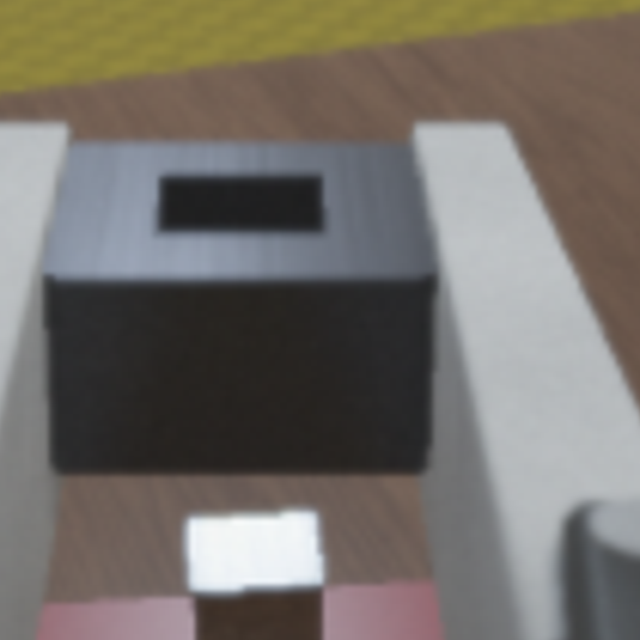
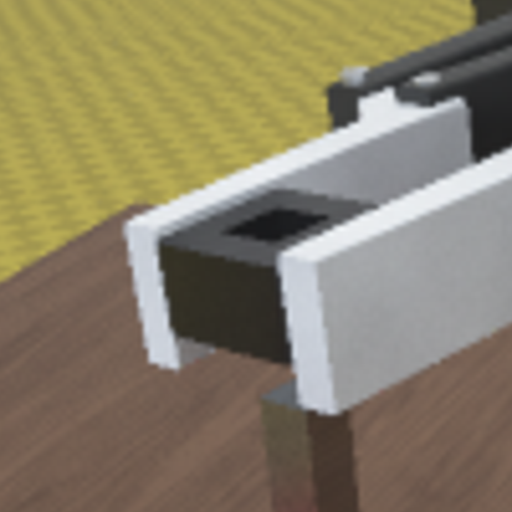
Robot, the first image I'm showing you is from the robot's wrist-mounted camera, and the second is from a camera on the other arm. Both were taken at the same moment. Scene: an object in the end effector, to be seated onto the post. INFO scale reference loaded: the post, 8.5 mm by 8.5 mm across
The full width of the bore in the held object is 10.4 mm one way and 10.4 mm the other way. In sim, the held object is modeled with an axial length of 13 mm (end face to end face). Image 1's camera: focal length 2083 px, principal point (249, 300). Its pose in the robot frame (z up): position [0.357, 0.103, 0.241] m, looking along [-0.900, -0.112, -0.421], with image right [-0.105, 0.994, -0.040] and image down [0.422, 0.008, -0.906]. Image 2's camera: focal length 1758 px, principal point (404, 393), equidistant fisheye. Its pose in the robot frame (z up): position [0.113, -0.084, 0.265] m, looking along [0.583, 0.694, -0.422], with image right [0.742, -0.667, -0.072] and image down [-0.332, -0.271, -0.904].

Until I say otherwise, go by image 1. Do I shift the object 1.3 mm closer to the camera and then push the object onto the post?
Not yet. Tilt the object's top 2 degrees left, pivoting on its bottom. Roll it 3 degrees counterclockwise, as seen from its top. Then make that move, and guide it straight on.
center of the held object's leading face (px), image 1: (241, 394)
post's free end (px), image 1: (253, 551)
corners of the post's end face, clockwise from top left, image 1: (188, 522), (312, 514), (322, 581), (192, 589)
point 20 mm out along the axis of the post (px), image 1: (241, 277)
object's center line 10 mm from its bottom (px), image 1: (240, 251)
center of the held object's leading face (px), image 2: (290, 320)
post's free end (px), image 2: (303, 392)
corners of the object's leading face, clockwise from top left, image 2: (167, 336), (291, 277), (413, 304), (289, 369)
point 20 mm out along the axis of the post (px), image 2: (288, 252)
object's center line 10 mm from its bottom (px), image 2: (279, 248)
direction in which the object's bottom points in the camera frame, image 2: [0.12, 0.91, 0.41]
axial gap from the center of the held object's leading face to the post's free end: 11.1 mm
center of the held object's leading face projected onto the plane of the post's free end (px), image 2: (298, 397)
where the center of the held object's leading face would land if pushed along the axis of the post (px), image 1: (247, 540)
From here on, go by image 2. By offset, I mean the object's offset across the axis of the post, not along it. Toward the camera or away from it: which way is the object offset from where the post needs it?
Toward
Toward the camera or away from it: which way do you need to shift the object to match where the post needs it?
Away
